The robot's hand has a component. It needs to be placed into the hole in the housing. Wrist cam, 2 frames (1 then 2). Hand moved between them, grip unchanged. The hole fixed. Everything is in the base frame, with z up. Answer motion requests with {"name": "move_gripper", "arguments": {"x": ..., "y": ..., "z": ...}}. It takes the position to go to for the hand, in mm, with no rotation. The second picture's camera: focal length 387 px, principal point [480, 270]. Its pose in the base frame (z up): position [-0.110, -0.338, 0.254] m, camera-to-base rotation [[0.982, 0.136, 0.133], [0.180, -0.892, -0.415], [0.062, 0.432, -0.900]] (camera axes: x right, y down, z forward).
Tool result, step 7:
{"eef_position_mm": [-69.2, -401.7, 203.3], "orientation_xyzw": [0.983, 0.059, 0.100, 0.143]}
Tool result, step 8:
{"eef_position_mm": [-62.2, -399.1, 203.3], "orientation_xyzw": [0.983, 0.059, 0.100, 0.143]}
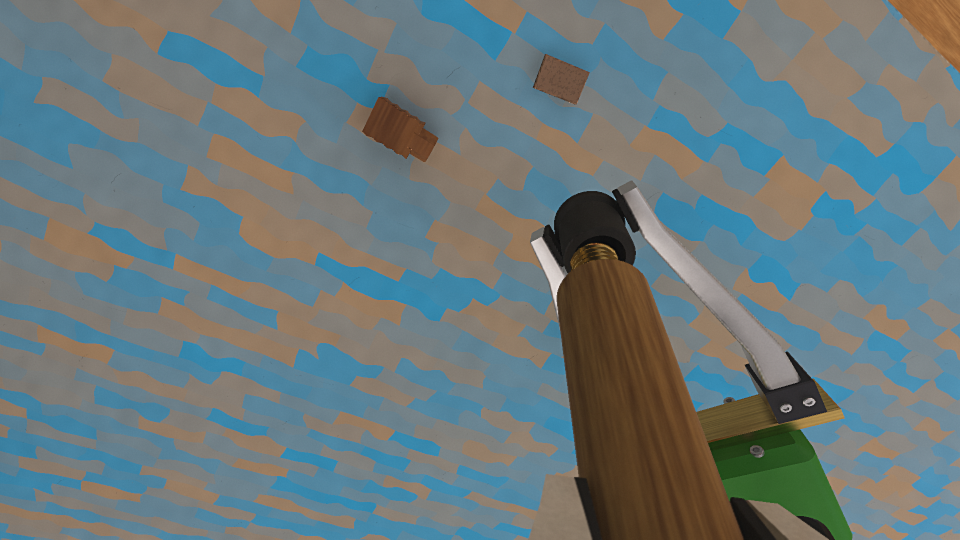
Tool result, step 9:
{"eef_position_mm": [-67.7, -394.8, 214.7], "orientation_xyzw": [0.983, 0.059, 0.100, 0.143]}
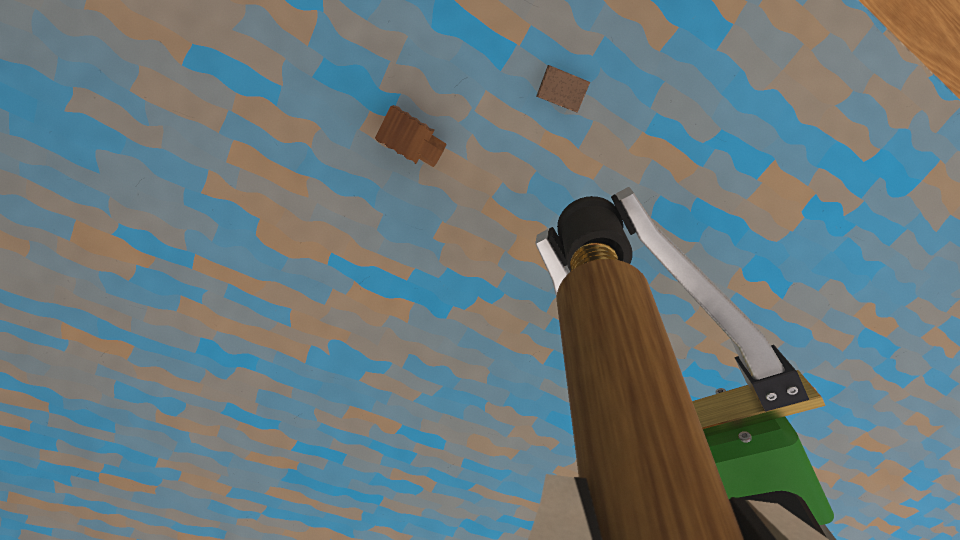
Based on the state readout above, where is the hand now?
[-67.7, -394.8, 214.7]
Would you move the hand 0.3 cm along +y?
{"name": "move_gripper", "arguments": {"x": -67.7, "y": -391.8, "z": 214.7}}
